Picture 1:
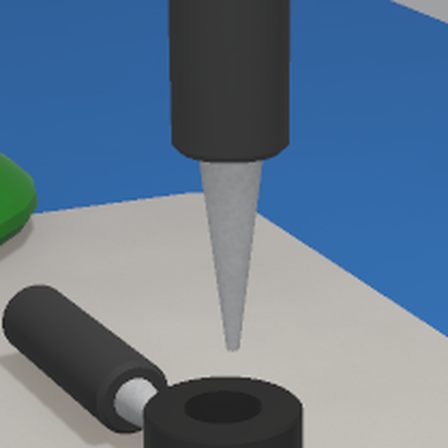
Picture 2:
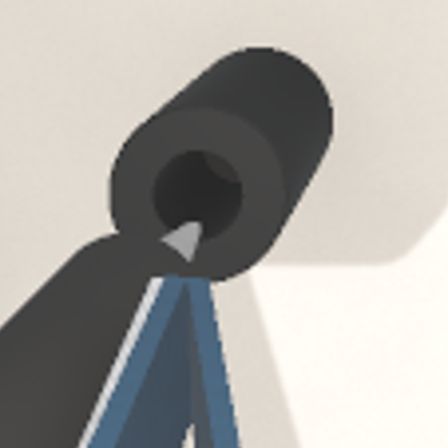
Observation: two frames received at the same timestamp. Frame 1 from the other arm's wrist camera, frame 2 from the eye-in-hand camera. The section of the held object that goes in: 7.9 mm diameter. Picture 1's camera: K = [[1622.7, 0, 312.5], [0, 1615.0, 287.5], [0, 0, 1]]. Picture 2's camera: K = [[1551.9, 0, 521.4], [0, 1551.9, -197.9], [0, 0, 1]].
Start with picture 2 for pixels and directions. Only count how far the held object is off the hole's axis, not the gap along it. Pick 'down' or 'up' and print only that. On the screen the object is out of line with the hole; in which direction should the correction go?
up
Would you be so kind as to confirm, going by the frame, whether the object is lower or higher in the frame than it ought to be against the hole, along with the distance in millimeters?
Lower, 1.3 mm
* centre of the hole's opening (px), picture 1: (223, 406)
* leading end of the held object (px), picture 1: (233, 349)
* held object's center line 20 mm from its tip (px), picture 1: (231, 195)
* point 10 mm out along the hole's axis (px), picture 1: (222, 334)
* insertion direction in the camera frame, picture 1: [-0.01, 0.94, 0.35]
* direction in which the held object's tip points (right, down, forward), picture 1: [-0.01, 0.94, 0.34]
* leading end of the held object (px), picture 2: (193, 228)
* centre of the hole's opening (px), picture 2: (197, 195)
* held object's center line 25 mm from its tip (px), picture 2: (132, 304)
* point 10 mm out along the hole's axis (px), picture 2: (177, 219)
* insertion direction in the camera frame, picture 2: [0.01, -0.01, 1.00]
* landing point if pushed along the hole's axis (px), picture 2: (210, 207)
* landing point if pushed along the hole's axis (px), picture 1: (233, 411)
